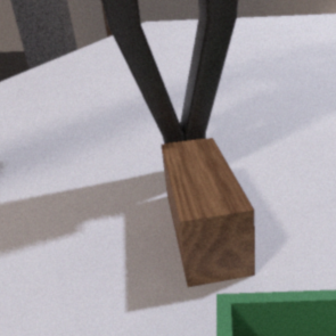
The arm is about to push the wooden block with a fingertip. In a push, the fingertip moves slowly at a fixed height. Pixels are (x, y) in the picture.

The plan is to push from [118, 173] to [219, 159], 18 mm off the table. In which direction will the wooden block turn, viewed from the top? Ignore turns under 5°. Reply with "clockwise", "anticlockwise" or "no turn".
clockwise

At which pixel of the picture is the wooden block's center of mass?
[202, 201]
